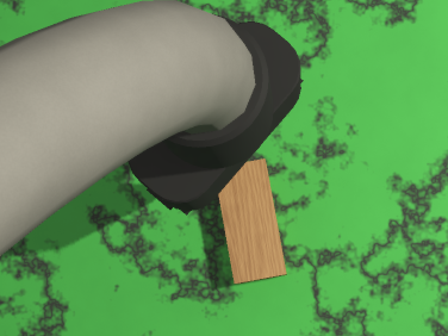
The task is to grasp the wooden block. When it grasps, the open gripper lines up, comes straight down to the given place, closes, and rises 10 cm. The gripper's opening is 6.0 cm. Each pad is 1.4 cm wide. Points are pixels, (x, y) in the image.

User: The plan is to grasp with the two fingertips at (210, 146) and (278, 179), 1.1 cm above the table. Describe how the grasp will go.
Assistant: It slips out as the fingers close.
